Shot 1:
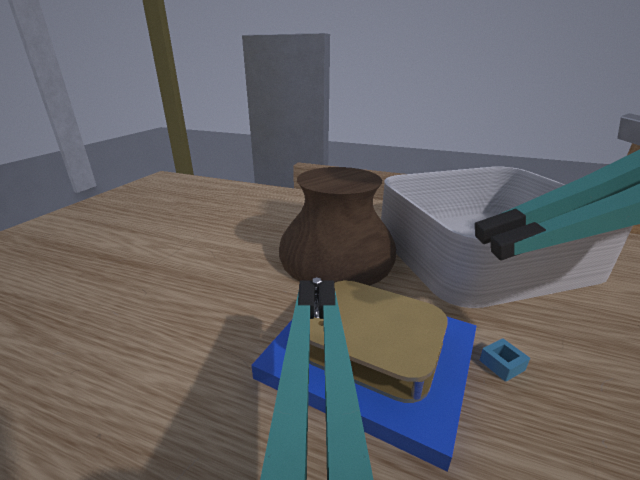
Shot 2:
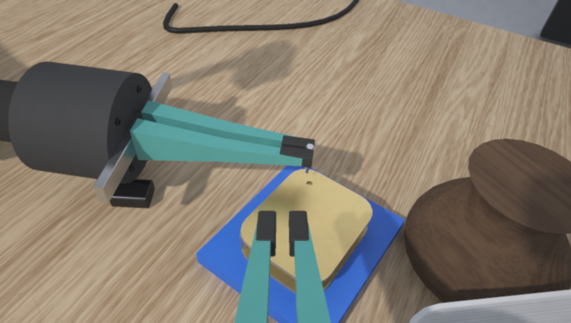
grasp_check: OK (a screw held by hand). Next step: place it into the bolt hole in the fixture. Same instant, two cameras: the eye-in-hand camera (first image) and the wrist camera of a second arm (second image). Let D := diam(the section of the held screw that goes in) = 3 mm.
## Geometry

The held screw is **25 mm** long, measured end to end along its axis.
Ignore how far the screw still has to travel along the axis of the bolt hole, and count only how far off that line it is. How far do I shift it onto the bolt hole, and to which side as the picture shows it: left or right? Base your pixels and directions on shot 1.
2.9 mm to the right
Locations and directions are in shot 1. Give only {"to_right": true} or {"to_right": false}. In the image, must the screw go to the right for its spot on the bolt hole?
{"to_right": true}
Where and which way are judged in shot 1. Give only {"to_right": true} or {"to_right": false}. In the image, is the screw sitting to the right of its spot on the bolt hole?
{"to_right": false}
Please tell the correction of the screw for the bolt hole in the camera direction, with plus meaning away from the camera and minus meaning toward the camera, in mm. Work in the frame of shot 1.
+3.2 mm
